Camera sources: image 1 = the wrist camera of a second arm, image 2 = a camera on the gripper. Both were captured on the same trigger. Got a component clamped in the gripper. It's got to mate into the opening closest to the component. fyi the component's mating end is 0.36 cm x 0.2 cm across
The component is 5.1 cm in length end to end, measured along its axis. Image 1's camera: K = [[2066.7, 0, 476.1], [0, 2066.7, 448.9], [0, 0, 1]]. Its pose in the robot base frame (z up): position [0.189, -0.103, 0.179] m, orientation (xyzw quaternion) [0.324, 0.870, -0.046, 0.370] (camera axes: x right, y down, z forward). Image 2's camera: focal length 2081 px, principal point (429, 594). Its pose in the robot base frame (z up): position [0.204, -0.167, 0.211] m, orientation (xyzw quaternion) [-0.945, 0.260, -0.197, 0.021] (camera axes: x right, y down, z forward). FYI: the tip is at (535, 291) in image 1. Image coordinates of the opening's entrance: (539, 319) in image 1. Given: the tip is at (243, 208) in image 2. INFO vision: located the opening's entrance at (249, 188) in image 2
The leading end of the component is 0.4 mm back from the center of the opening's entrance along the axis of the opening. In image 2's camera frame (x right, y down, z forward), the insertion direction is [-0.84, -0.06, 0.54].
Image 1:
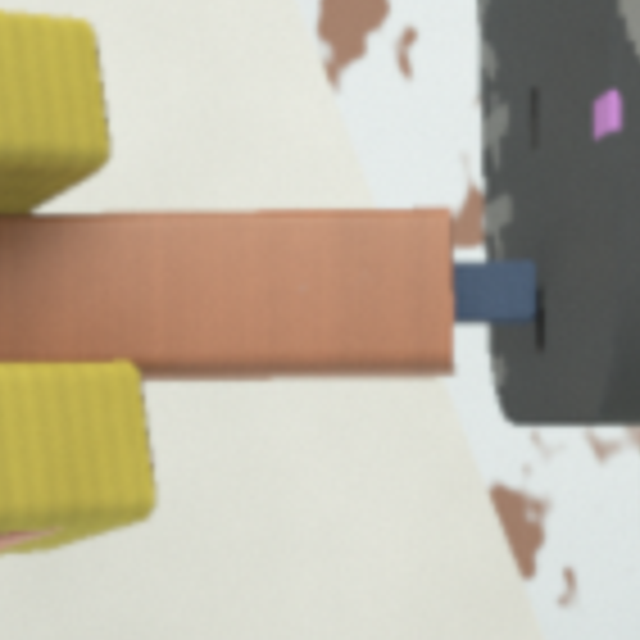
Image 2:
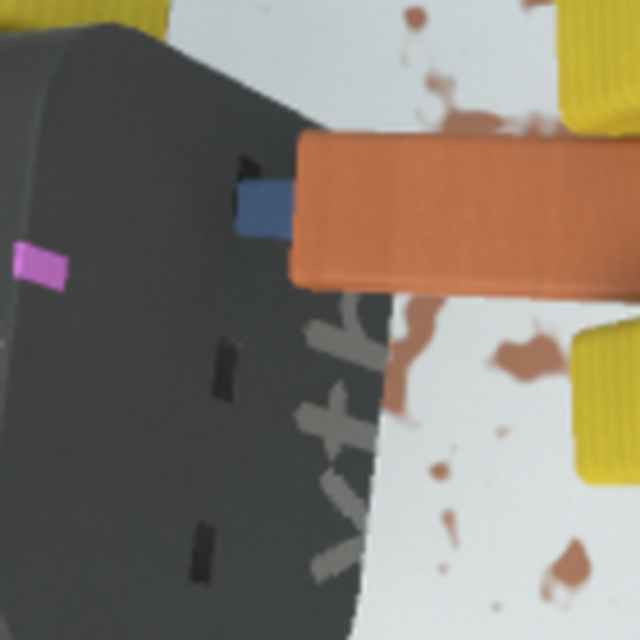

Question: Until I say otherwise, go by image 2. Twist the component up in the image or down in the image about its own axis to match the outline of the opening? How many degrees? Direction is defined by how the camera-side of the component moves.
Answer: Can't tell exactly from this view: somewhere between 23 degrees up and 9 degrees down. A closer look or another angle would help.
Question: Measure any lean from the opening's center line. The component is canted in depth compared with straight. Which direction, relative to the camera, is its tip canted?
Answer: Toward the camera
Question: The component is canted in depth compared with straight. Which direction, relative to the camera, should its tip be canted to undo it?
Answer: Away from the camera
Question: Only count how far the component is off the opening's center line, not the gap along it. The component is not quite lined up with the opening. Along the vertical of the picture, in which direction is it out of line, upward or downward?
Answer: Downward
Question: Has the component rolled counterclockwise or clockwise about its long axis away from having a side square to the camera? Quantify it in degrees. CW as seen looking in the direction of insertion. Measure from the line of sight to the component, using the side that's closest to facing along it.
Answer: Hard to tell from this view: probably between 21 degrees clockwise and 11 degrees counterclockwise. I'd look again from closer, or from another side.
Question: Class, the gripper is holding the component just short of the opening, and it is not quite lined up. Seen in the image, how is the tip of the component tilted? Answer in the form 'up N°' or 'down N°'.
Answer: up 4°
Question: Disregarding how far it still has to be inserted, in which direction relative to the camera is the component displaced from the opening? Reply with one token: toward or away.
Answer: toward
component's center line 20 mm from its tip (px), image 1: (203, 296)
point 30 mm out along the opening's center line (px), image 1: (34, 330)
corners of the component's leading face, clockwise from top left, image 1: (534, 259), (535, 317), (535, 324), (534, 266)
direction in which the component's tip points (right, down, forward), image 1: [1.00, -0.01, -0.01]
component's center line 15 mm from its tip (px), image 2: (456, 215)
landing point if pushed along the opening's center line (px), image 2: (238, 209)
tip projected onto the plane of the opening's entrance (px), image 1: (541, 291)
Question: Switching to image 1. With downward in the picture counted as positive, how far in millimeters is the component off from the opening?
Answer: -1.6 mm
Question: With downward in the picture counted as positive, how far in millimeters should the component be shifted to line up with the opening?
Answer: +1.6 mm
